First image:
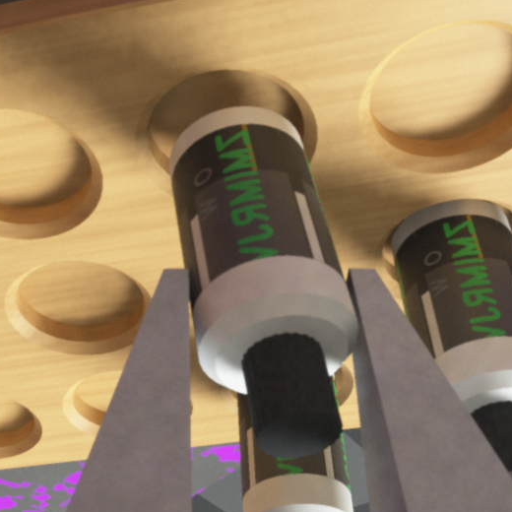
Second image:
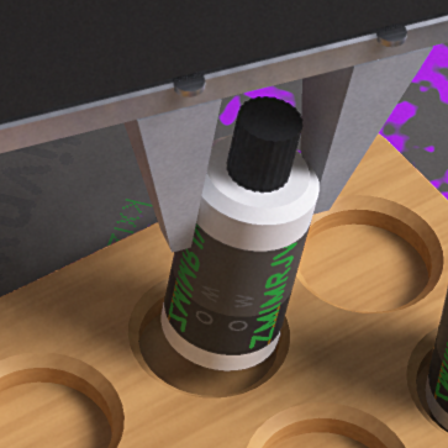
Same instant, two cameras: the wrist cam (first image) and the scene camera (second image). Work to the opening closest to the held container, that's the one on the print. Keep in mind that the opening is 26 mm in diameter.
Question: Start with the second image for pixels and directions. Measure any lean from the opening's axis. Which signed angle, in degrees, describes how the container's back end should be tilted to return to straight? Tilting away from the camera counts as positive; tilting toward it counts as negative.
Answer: -3°
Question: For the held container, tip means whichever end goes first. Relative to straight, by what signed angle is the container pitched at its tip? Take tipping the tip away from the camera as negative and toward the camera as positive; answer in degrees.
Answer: +3°
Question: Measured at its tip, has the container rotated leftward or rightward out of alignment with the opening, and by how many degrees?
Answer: Leftward, 6°
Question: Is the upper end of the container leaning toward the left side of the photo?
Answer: No
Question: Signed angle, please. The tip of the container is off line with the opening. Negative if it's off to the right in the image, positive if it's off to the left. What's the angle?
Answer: 6°
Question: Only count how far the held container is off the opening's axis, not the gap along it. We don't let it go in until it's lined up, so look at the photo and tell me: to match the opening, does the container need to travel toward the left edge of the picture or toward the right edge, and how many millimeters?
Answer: Toward the left edge, 1.7 mm
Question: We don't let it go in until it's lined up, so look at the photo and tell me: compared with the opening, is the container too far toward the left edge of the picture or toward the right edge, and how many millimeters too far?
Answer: Toward the right edge, 1.7 mm
